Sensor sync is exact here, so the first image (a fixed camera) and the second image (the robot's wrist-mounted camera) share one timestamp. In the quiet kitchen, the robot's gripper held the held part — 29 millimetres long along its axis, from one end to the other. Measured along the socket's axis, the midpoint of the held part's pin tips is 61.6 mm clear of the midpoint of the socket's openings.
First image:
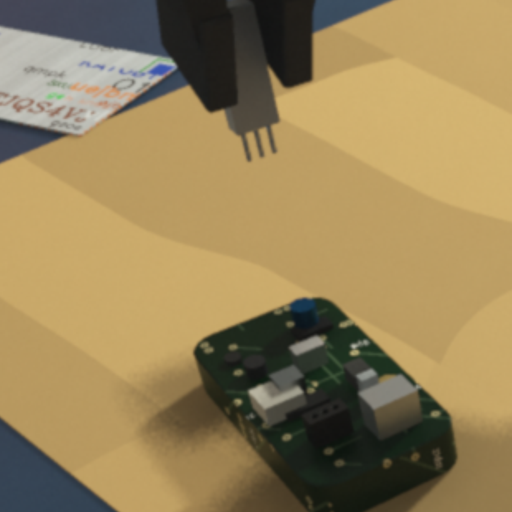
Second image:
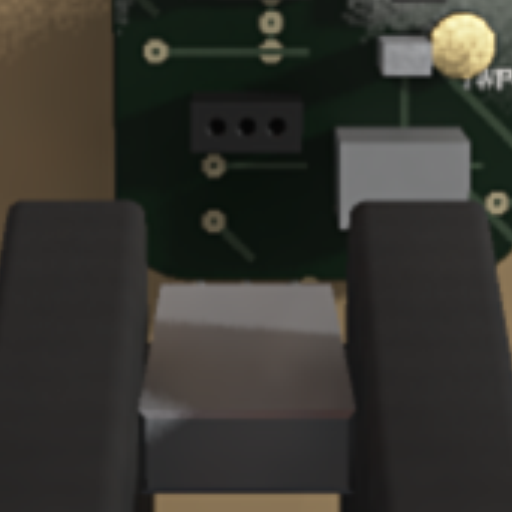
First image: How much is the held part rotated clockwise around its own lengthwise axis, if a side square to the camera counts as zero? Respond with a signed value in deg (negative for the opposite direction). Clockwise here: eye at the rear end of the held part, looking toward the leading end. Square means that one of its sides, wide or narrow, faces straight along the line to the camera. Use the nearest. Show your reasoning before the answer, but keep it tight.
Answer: Across its leading end, its midline runs from (247, 161) to (276, 151)
Square to the camera, that would run from (245, 158) to (278, 153)
So it's rolled about 19° counterclockwise
Final answer: -19
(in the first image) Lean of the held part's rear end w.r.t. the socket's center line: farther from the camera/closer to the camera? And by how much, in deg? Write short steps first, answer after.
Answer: Leading end at (262, 156)
20 mm back along its center line: (237, 53)
If it were straight, that would be at (237, 53)
The difference has a component of 0.1 px farther from the camera
At about 2.45 px/mm, that's 0.1 / 2.45 = 0.0 mm
Its rear end leans asin(0.0 / 20) = 0° that way
Final answer: 0°
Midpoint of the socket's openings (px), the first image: (324, 411)
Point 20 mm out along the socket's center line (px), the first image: (306, 337)
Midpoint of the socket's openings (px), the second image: (246, 127)
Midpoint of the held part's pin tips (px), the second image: (245, 290)
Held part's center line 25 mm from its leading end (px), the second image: (247, 426)
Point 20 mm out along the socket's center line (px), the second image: (246, 166)
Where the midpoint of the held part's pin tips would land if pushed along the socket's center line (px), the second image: (246, 125)
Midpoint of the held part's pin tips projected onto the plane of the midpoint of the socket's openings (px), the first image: (324, 411)
